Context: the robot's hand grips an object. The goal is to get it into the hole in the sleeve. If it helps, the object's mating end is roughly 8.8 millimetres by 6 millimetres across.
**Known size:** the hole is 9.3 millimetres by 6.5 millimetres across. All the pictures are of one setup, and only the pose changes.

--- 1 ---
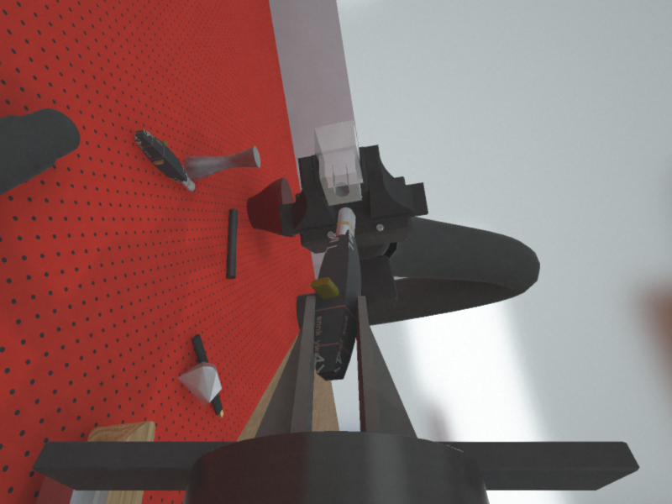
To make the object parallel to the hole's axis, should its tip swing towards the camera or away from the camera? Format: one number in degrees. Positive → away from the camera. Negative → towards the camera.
-9

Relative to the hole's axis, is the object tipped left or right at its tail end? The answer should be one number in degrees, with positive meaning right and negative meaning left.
-8

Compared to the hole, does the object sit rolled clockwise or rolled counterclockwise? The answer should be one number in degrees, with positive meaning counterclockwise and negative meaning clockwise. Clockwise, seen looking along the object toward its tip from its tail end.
+15

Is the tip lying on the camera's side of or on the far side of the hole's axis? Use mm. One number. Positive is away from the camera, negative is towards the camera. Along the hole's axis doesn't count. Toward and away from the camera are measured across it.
+4
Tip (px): [347, 214]

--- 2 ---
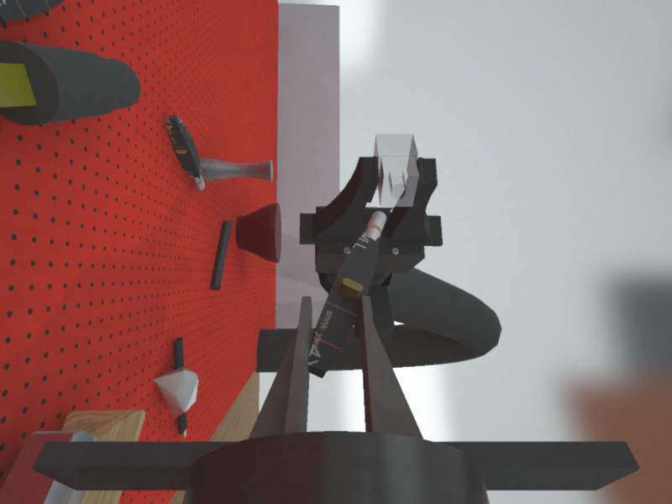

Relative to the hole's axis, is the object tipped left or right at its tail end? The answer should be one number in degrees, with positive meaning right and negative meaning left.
-20

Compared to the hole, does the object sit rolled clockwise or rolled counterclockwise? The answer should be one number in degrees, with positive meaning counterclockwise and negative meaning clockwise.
-13
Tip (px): [378, 218]

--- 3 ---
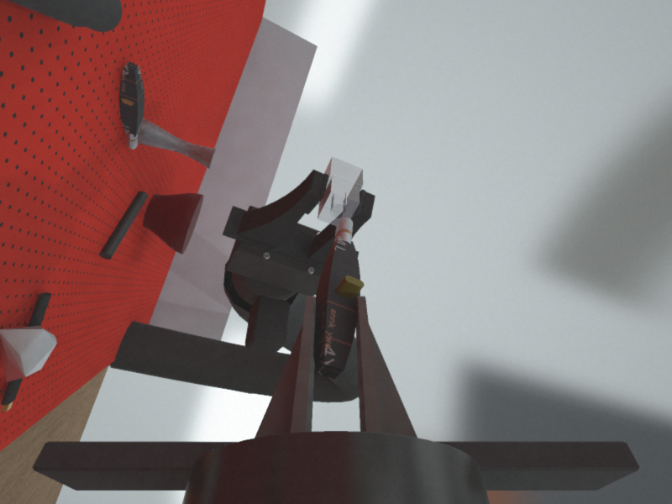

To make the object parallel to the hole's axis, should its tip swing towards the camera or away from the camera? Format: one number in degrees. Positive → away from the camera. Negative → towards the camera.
-1

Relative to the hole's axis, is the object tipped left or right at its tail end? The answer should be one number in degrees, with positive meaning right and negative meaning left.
-3

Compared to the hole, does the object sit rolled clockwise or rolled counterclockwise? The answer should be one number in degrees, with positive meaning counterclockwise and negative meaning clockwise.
-3

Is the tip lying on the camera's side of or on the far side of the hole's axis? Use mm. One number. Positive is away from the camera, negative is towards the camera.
-8
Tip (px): [344, 224]

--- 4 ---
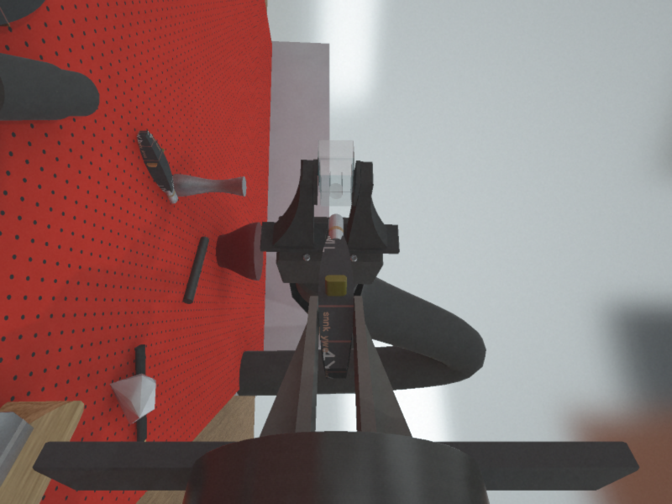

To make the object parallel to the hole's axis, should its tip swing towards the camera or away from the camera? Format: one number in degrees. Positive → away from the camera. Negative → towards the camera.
0

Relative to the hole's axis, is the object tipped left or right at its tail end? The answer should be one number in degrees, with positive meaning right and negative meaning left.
0

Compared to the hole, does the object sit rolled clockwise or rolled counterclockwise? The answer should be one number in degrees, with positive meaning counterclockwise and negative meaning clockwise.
0

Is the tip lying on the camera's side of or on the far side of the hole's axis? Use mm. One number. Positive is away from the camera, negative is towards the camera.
0
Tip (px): [336, 221]

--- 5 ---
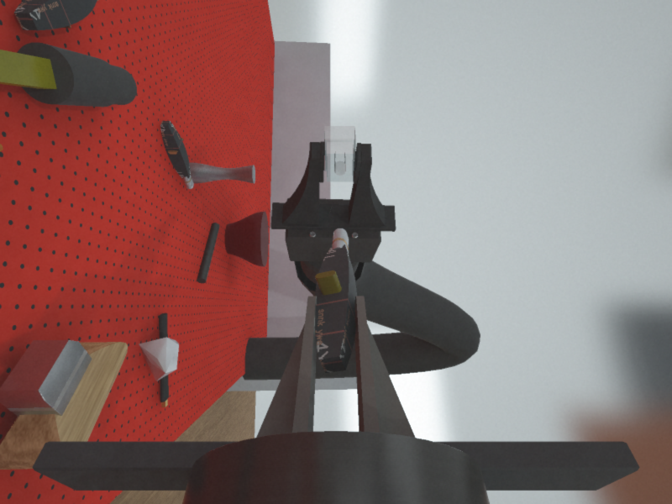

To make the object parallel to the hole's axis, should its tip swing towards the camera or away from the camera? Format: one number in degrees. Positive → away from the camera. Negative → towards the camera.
-10

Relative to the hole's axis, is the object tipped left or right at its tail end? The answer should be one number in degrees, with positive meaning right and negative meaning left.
-2

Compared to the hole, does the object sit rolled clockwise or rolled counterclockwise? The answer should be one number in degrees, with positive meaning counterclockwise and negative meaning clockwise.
+16

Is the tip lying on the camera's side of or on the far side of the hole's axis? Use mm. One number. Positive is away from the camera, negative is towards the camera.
0
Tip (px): [341, 236]

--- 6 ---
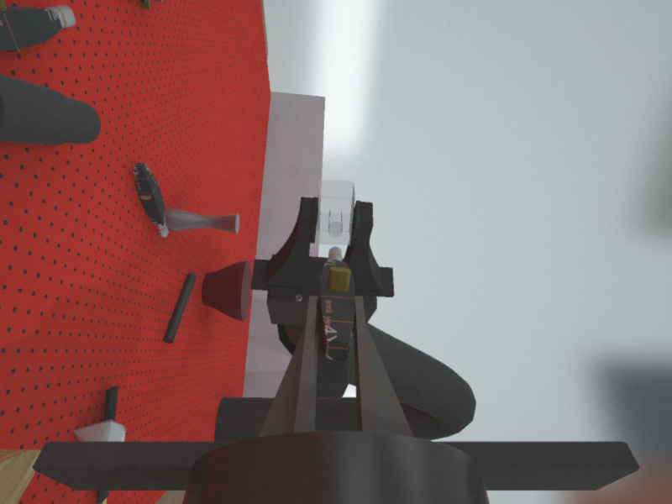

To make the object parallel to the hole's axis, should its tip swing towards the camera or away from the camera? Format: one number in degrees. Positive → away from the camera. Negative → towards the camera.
-15

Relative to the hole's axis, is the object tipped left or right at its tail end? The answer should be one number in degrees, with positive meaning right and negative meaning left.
0

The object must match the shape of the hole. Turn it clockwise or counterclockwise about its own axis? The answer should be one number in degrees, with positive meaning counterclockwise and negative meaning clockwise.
+3

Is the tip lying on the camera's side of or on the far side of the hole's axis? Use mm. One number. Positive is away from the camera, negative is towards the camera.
+7
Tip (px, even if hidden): [334, 255]

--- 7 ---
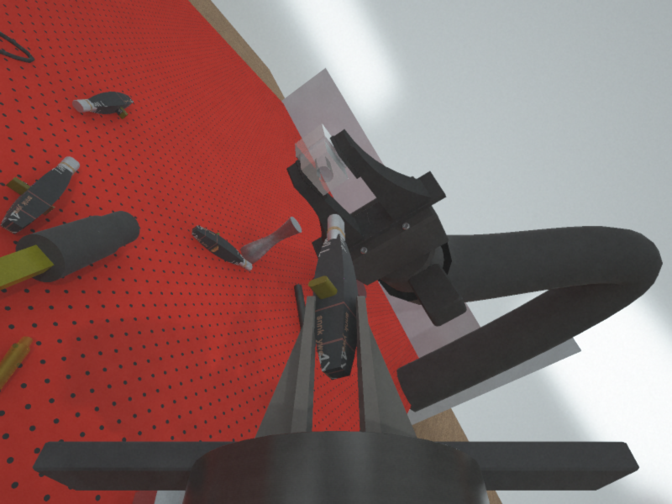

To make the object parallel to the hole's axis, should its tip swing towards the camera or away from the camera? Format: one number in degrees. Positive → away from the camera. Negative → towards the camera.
+4

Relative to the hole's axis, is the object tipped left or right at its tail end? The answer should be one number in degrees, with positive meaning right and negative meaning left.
-7

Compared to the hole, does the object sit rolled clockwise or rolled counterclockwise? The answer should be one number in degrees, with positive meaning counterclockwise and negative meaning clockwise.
-8

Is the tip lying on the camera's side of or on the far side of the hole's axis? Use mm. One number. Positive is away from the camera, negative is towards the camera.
+8
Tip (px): [336, 221]

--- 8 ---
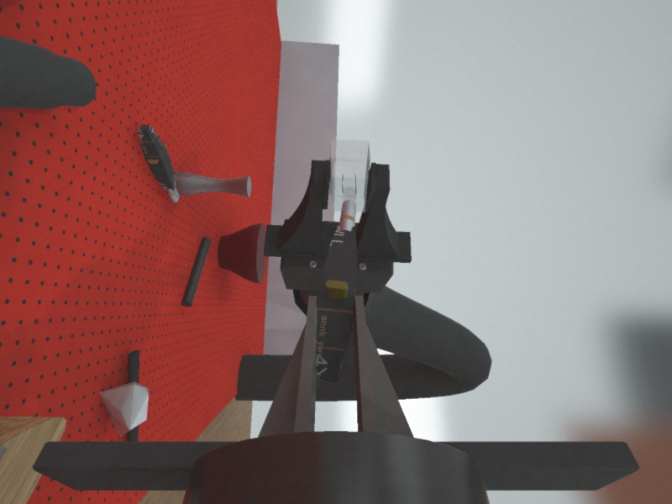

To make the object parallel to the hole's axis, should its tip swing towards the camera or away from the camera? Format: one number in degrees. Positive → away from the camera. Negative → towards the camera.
+11

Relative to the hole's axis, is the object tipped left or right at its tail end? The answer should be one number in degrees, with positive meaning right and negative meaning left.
-6

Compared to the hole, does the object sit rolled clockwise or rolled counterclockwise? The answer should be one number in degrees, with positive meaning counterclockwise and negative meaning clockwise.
+1

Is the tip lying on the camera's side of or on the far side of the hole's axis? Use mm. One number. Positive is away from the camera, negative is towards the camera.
-2
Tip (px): [349, 206]
